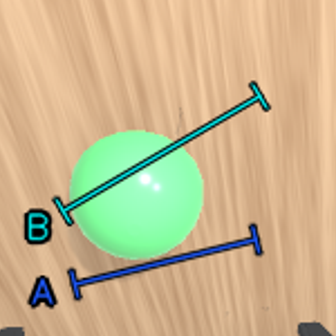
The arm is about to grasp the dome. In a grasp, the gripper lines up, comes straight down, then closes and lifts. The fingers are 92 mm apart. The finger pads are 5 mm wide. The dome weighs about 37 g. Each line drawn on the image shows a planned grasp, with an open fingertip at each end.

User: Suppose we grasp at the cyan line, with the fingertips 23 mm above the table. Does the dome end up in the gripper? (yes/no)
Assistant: no
